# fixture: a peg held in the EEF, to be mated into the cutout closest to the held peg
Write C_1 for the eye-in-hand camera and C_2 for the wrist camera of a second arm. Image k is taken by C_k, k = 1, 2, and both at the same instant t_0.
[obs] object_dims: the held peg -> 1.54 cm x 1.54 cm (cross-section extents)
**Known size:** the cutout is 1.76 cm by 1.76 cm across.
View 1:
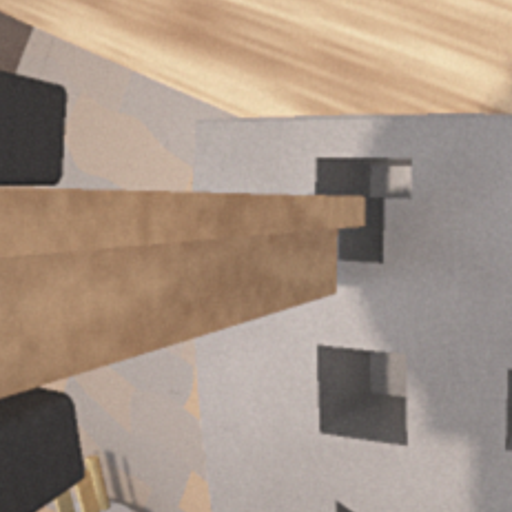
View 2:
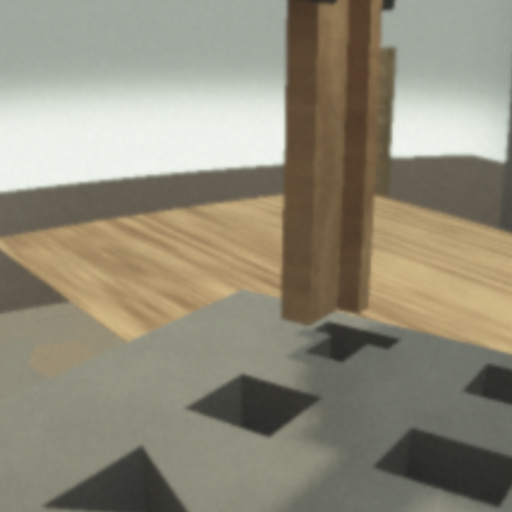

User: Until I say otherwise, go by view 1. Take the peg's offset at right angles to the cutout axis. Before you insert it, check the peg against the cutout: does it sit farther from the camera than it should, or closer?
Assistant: Farther
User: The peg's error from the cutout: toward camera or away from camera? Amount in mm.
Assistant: Away from camera, 4.7 mm.
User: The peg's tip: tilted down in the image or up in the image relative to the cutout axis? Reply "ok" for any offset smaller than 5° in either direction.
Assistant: ok
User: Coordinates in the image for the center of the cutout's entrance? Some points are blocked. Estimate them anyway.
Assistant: (360, 209)
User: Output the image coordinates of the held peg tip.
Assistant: (319, 244)
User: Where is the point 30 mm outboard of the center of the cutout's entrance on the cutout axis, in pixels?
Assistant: (270, 213)
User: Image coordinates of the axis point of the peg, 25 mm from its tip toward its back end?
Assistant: (231, 255)
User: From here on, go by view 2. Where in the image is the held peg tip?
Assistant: (315, 311)
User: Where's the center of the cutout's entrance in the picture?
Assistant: (344, 342)
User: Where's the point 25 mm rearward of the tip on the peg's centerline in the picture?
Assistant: (319, 184)
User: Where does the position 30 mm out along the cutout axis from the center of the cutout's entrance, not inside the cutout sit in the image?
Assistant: (352, 196)
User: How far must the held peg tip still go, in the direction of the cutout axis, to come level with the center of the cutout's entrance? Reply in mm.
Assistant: 7.6 mm
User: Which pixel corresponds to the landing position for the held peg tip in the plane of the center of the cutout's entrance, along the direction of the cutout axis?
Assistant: (313, 347)
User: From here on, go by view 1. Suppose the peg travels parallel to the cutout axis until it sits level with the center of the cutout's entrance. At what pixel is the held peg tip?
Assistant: (338, 241)
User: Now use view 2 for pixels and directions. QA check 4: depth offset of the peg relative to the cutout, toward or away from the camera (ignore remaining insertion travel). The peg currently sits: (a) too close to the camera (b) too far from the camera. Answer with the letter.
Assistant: a
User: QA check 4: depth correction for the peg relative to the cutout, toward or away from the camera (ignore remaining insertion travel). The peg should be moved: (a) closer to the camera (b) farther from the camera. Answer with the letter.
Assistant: b
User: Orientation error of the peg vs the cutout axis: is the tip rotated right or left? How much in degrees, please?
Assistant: 0.4° right
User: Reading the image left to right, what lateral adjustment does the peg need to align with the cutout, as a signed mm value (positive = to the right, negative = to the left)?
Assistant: +6.1 mm
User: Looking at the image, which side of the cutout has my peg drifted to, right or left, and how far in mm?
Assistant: Left, 6.1 mm
